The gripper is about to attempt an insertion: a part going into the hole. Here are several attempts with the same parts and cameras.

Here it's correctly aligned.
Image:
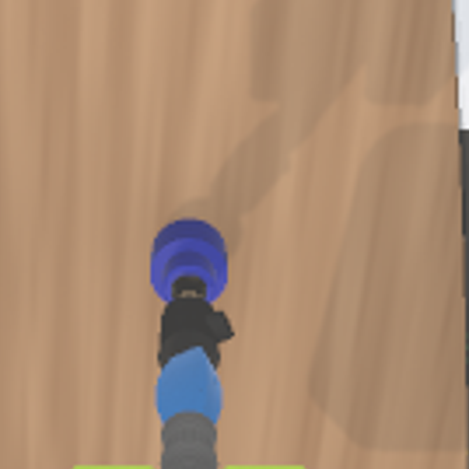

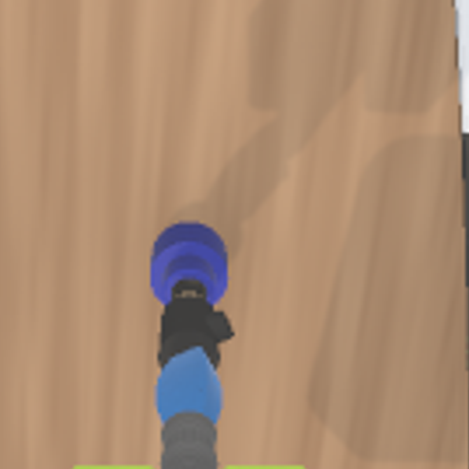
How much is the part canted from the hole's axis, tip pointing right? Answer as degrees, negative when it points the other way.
0
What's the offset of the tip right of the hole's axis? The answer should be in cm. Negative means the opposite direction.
0.0
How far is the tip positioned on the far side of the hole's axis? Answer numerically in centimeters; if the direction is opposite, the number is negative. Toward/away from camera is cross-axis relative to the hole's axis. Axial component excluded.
0.0
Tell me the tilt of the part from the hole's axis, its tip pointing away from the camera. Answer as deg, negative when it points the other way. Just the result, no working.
0
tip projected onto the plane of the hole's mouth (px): (189, 294)
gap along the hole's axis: 0.4 cm

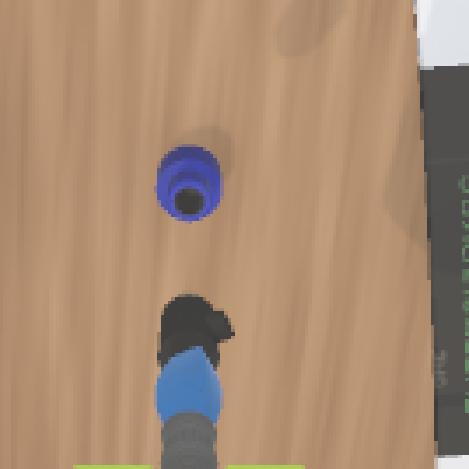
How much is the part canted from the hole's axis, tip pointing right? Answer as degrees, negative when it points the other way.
0
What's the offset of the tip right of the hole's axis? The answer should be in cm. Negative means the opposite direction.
0.0
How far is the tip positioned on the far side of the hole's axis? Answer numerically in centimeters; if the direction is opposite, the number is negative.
0.0
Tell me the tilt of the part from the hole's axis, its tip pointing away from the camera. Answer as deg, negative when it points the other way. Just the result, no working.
0
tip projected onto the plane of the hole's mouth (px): (189, 202)
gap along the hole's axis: 4.2 cm

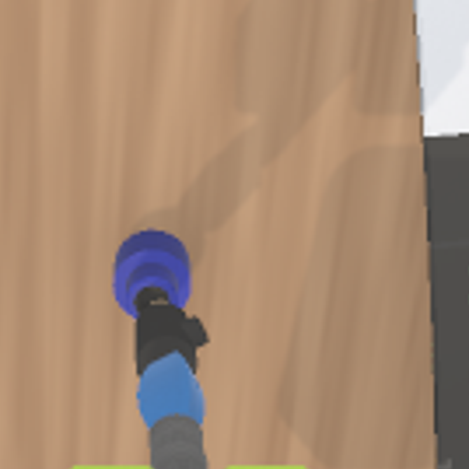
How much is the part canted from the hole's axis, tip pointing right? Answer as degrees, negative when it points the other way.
-3
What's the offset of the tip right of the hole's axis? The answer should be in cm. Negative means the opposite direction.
0.1
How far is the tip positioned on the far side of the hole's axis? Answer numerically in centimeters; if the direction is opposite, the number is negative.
0.0
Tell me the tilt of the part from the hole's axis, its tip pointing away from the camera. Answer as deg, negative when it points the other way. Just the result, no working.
1
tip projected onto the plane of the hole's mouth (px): (160, 304)
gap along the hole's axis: 0.3 cm

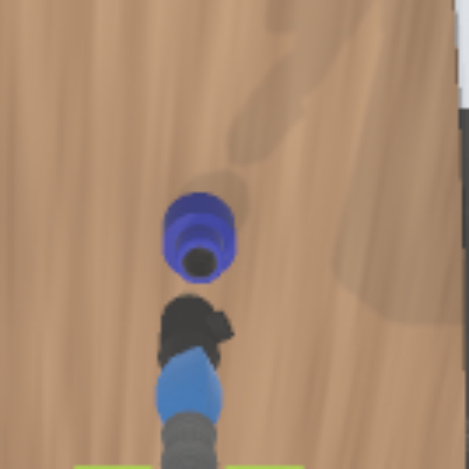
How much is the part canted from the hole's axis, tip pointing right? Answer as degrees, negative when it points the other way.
0
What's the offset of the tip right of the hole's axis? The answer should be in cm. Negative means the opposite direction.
-0.2
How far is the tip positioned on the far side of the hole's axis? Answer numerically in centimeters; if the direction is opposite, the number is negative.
0.0
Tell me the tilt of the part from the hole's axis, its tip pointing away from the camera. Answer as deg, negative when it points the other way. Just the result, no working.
3
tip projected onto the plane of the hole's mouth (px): (188, 261)
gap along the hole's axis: 1.4 cm

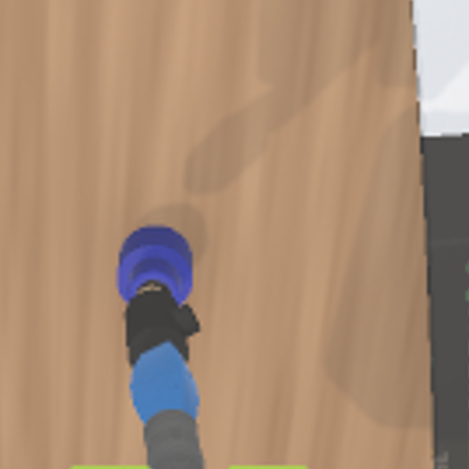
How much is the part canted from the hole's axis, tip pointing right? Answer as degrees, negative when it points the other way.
-5
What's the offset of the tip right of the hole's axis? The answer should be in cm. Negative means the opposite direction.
0.0
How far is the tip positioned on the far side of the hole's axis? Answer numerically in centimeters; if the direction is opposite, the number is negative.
-0.3
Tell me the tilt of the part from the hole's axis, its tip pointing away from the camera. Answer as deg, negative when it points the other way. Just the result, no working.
-1
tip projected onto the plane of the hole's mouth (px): (151, 275)
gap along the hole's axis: 0.8 cm

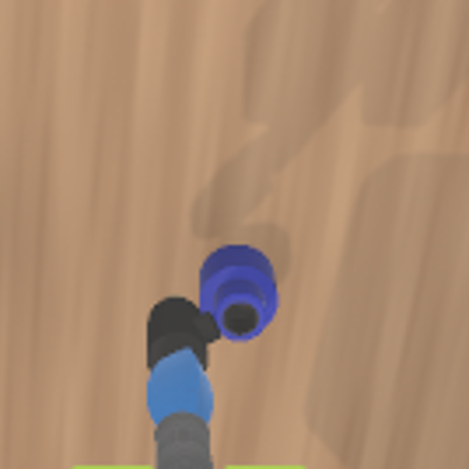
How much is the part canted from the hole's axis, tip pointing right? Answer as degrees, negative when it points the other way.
-2
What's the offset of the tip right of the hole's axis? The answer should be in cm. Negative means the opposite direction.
-0.9
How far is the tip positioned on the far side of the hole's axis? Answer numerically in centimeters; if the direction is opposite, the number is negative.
-0.3
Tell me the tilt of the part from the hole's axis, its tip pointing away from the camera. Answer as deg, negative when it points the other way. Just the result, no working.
0
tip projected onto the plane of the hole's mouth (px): (174, 303)
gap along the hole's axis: 0.1 cm

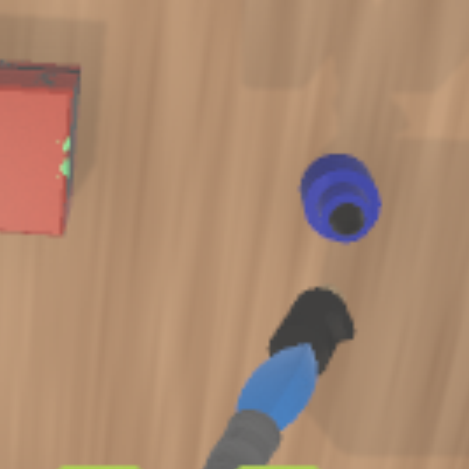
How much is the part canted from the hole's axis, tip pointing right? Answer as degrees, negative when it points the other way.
20
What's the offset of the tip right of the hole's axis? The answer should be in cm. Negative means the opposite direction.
-0.6
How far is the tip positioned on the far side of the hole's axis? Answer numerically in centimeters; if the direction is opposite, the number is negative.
0.5
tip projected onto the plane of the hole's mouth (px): (320, 258)
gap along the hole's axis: 1.4 cm
